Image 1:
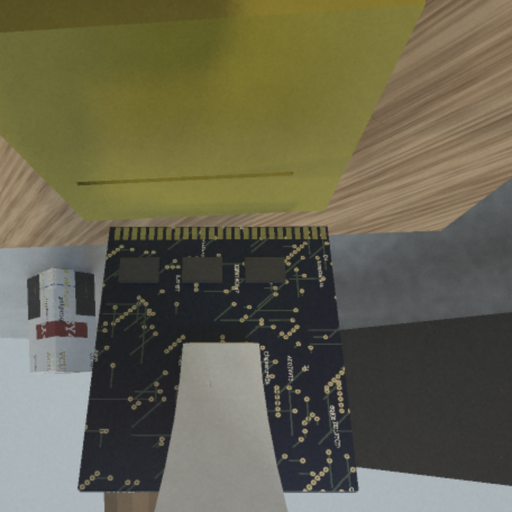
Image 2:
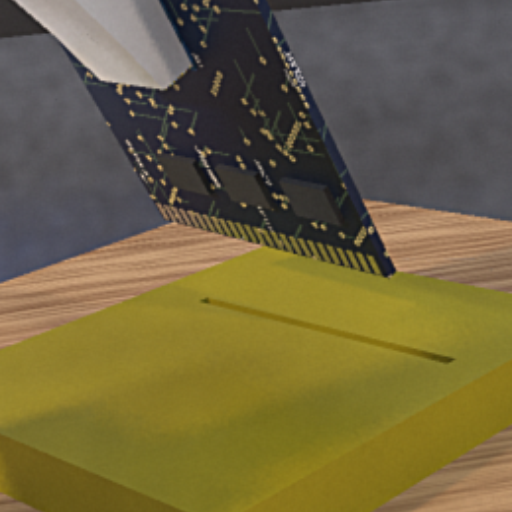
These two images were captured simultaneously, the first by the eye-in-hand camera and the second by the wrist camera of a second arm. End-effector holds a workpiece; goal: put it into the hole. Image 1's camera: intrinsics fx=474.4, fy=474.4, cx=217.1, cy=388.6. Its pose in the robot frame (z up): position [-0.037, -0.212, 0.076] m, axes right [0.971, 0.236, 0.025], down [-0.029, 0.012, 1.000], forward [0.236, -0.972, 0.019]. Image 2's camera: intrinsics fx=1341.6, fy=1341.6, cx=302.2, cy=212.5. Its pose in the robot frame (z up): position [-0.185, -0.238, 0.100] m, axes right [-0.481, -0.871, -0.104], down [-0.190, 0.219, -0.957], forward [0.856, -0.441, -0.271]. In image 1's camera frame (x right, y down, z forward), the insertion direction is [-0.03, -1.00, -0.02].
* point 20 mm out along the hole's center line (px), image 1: (185, 263)
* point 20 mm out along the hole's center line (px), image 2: (302, 199)

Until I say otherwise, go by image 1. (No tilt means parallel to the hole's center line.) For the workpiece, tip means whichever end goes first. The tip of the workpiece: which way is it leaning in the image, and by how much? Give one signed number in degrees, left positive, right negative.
-2°
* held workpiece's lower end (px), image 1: (218, 228)
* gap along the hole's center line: 12.0 mm

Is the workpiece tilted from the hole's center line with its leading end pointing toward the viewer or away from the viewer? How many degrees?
25 degrees away

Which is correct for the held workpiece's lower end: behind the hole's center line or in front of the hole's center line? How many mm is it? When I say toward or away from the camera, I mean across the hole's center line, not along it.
0.6 mm in front
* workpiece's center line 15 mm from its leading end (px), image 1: (218, 280)
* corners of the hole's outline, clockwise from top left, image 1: (76, 182), (292, 171), (291, 175), (79, 185)

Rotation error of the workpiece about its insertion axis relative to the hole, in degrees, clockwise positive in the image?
+3

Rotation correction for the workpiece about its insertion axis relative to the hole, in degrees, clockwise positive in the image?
-3
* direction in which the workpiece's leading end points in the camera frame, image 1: [0.00, -0.91, 0.41]
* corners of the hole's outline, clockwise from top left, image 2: (199, 301), (208, 297), (454, 358), (445, 363)
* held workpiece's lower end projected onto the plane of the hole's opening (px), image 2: (279, 318)
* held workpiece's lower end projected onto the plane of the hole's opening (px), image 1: (217, 177)
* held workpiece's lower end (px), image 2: (270, 244)

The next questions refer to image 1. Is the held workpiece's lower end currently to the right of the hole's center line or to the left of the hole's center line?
right
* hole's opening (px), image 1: (183, 178)
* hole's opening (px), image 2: (316, 327)

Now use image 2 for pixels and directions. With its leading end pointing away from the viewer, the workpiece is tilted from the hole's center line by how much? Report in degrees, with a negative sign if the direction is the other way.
18

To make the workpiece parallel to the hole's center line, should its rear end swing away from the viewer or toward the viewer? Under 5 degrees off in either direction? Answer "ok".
away
